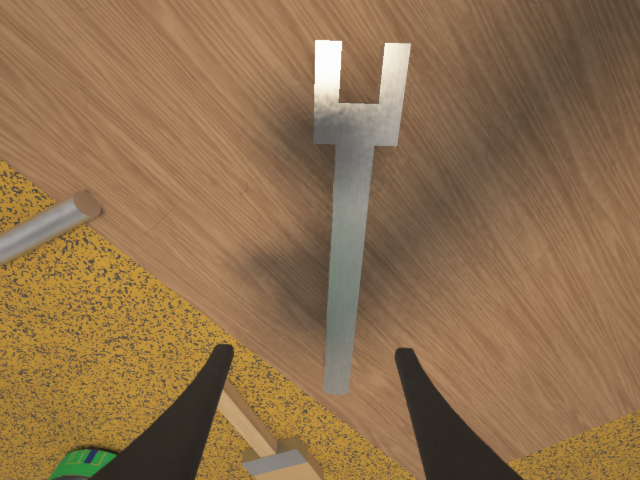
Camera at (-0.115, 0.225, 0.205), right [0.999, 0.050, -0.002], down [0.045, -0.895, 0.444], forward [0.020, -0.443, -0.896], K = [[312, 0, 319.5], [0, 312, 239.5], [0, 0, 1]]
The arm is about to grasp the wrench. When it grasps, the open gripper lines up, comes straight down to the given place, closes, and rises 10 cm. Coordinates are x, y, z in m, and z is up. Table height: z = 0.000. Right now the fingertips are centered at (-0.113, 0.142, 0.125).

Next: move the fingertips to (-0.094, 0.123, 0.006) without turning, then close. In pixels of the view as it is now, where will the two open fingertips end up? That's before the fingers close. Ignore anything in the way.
(304, 244) and (382, 246)

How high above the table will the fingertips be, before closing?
0.006 m

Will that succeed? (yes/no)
yes

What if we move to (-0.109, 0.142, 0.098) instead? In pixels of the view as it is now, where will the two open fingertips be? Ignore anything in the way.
(260, 302) and (391, 305)

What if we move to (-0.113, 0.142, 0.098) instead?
(249, 301) and (381, 304)
